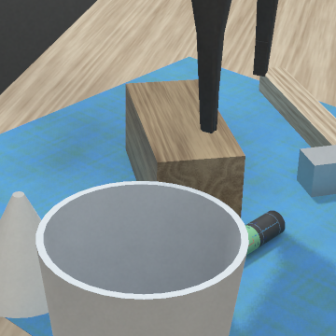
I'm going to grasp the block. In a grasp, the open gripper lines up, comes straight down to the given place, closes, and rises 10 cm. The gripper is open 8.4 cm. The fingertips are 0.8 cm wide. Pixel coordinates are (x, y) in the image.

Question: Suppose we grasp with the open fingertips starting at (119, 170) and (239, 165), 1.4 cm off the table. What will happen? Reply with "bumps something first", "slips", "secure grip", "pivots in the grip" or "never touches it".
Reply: secure grip
